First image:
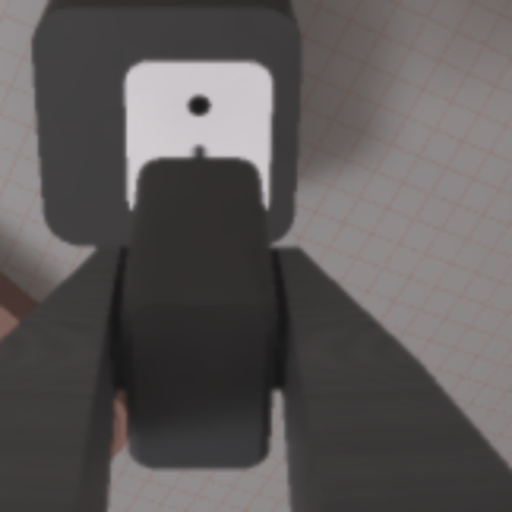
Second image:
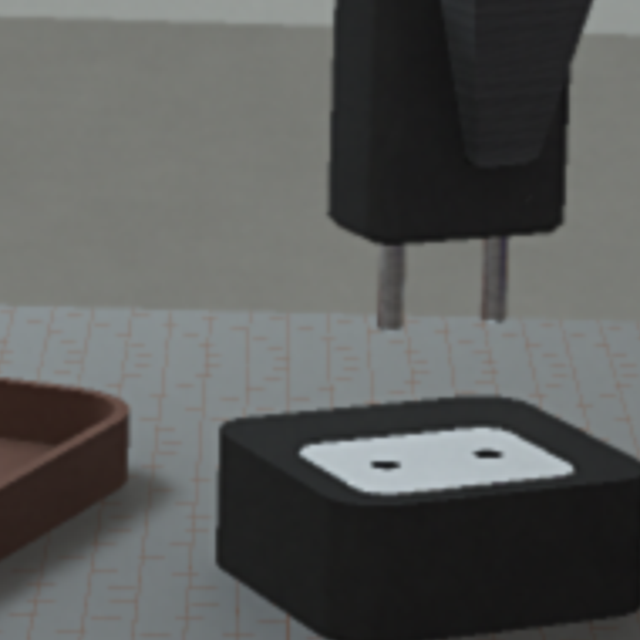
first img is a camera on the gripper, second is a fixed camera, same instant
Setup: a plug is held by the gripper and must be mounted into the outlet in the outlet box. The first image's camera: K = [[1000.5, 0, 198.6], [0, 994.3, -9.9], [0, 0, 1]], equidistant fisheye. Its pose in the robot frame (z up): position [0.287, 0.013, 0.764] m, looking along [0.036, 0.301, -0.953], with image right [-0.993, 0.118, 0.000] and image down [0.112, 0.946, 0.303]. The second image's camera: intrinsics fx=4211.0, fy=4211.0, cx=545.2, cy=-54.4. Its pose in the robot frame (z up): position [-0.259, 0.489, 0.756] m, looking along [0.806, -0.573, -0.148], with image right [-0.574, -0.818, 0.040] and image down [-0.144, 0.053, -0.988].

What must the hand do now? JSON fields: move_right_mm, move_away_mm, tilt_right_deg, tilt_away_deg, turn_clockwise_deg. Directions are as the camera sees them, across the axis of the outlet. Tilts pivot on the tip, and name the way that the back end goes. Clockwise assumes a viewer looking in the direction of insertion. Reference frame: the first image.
{"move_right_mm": 0.0, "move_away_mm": 0.0, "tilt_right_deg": 0, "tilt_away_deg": 0, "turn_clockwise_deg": 0}

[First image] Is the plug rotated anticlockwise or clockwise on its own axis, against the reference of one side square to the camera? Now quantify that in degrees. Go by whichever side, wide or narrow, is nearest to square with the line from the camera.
0°
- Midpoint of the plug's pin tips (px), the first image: (199, 196)
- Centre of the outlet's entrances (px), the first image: (199, 145)
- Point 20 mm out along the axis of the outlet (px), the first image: (199, 189)
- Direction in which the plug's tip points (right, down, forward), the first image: [0.00, -0.30, 0.95]
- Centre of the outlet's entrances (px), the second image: (437, 459)
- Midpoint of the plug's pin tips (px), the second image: (442, 324)
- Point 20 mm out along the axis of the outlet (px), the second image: (441, 341)
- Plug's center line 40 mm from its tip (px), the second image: (451, 85)
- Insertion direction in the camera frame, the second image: [-0.04, 0.99, 0.15]
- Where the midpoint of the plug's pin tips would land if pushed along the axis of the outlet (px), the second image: (437, 459)
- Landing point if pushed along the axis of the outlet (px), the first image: (199, 145)

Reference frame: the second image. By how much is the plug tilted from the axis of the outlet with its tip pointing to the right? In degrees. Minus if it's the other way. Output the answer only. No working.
0
